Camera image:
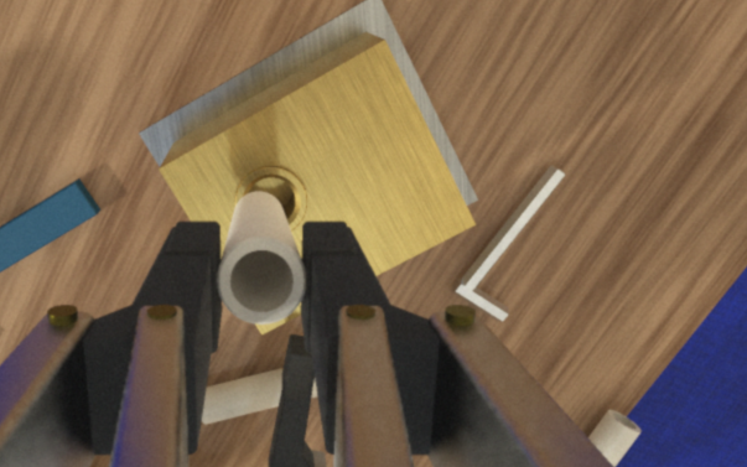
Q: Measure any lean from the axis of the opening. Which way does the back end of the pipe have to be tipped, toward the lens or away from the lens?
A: Away from the lens

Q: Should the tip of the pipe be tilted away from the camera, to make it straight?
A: No

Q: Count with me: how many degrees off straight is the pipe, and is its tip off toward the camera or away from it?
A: 10 degrees, away from the camera.

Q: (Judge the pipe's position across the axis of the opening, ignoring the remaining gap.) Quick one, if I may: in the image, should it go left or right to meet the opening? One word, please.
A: right

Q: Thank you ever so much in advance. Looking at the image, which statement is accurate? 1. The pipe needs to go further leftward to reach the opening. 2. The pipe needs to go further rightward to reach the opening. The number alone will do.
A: 2

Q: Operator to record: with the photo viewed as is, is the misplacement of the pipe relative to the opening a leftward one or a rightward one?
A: Leftward

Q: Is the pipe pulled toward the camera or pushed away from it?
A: pulled

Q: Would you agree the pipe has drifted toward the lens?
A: Yes

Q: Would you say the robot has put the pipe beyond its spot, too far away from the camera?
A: No
